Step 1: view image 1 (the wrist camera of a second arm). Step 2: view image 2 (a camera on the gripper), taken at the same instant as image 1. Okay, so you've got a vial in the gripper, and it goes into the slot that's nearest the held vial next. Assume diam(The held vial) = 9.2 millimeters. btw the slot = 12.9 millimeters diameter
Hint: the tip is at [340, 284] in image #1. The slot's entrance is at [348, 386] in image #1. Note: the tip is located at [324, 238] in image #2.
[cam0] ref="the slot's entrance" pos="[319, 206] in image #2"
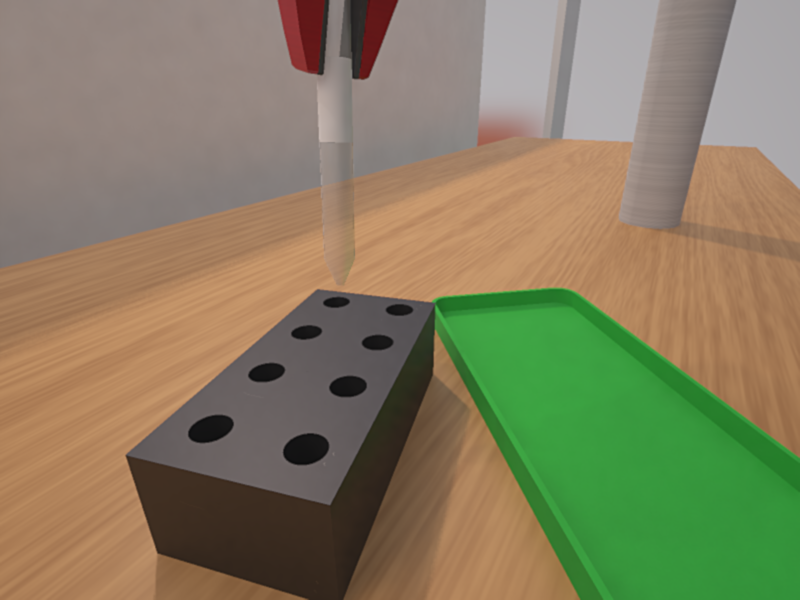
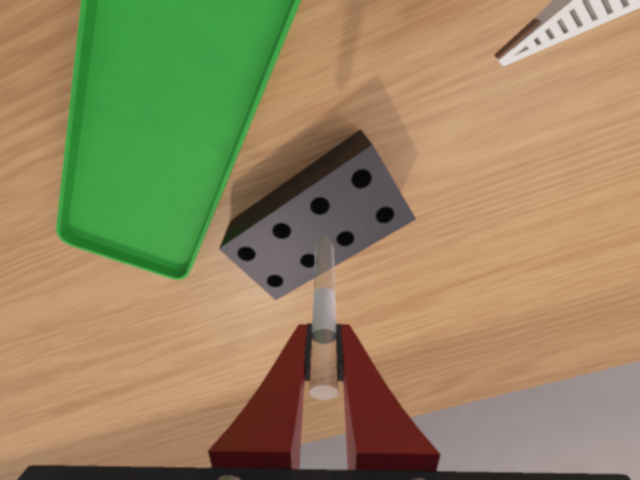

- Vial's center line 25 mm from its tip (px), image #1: [337, 201]
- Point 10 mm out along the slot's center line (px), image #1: [346, 360]
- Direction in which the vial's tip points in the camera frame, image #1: [-0.01, 0.95, 0.32]
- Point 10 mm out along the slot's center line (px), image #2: [320, 213]
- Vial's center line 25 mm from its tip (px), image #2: [324, 269]
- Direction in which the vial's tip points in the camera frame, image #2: [0.01, -0.60, 0.80]
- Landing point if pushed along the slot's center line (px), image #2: [320, 207]
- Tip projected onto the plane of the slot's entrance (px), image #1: [346, 385]
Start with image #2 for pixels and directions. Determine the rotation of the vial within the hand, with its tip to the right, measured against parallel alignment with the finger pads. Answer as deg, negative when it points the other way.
0
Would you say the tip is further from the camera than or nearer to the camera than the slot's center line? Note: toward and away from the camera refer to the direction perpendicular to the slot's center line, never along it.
Further
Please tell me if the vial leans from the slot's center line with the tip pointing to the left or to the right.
Right
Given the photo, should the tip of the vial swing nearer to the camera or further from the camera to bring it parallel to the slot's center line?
Further
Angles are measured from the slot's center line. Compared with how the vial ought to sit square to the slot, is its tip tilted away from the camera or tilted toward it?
Toward it
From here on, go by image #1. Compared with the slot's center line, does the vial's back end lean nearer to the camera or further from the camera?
Further
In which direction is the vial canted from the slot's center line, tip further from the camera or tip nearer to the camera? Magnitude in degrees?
6 degrees nearer
